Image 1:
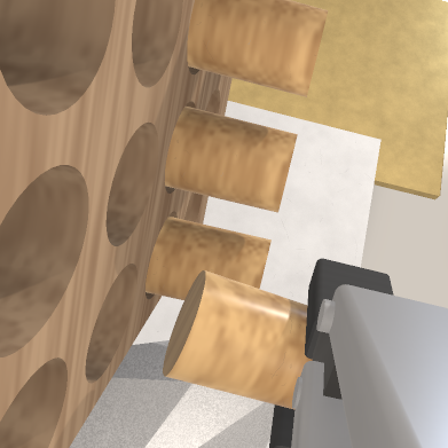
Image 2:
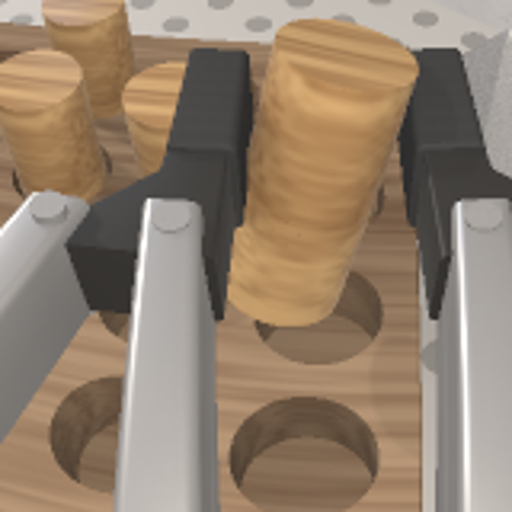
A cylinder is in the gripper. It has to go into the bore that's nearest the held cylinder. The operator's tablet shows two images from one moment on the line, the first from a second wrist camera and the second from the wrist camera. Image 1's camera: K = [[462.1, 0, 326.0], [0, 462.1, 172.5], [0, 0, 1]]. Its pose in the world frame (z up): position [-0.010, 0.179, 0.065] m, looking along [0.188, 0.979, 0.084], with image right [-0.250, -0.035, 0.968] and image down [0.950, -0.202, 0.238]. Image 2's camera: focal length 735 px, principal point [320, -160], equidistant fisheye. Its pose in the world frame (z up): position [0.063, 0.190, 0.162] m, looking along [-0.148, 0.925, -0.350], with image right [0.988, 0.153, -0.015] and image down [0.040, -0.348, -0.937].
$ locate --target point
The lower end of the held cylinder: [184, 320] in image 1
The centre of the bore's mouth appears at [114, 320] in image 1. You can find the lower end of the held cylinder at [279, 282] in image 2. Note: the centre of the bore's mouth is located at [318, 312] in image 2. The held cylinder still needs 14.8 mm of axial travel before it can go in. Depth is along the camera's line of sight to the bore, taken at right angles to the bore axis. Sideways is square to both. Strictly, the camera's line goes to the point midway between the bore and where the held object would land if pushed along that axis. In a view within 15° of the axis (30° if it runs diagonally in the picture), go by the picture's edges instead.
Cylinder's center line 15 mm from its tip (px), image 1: [252, 341]
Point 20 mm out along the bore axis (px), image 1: [208, 340]
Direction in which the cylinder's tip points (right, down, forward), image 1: [-0.86, -0.39, -0.32]
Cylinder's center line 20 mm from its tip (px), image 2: [304, 199]
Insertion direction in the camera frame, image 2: [0.01, 0.94, 0.35]
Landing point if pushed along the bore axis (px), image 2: [283, 325]
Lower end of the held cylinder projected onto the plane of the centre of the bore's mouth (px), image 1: [110, 305]

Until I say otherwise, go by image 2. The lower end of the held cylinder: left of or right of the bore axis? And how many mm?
Left, 7 mm

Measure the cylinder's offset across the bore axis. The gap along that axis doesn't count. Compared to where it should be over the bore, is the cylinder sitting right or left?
left

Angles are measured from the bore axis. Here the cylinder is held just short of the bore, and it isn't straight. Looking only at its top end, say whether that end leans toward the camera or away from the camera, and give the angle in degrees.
Away from the camera, 9°

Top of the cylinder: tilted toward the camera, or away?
Away

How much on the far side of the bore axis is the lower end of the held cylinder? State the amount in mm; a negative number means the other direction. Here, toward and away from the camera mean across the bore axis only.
-3

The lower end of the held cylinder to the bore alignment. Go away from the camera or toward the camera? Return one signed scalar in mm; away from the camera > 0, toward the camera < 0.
3

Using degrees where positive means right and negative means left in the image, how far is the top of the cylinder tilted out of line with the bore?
15°

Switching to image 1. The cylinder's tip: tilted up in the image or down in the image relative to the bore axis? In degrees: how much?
Up, 4°
